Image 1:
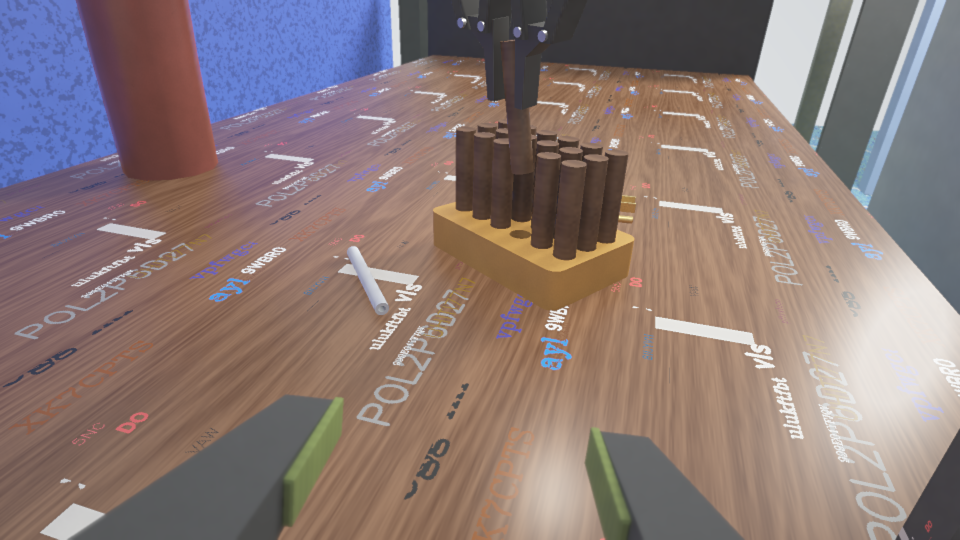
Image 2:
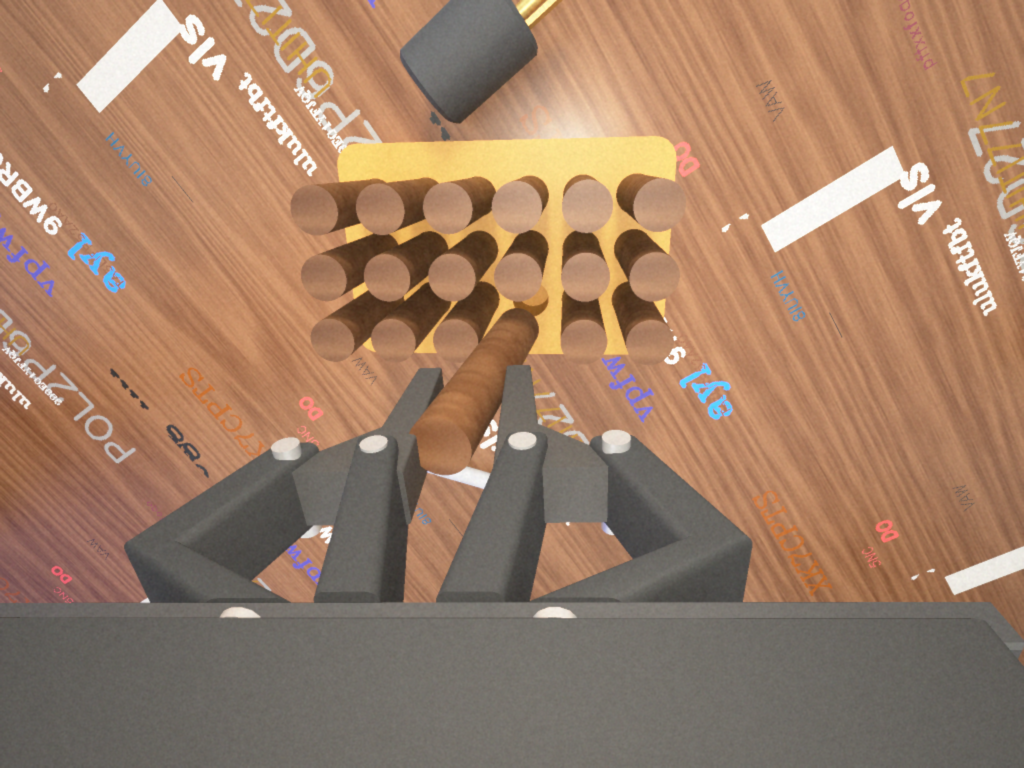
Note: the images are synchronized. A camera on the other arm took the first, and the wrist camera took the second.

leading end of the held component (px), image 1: [522, 171]
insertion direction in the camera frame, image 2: [0.09, -0.36, 0.93]
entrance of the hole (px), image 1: [520, 234]
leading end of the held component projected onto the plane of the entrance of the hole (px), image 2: [526, 299]
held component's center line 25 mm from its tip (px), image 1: [518, 124]
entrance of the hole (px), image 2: [530, 299]
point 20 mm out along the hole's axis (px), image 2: [526, 313]
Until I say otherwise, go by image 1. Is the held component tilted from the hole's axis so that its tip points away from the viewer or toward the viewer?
toward
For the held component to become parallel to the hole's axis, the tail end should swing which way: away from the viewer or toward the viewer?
toward
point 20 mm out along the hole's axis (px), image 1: [522, 201]
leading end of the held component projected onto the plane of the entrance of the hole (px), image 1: [518, 233]
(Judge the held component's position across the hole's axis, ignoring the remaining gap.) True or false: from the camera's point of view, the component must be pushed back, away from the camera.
False
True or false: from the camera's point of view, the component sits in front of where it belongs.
False
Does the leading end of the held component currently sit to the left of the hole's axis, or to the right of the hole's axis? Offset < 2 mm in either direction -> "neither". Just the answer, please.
neither
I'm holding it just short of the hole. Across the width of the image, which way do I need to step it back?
To the right.
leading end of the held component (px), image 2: [518, 328]
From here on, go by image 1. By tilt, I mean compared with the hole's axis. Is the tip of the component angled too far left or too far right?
Too far right
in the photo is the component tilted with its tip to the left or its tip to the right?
right
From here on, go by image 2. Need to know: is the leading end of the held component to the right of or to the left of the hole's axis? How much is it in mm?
1.3 mm left
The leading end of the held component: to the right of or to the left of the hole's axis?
left
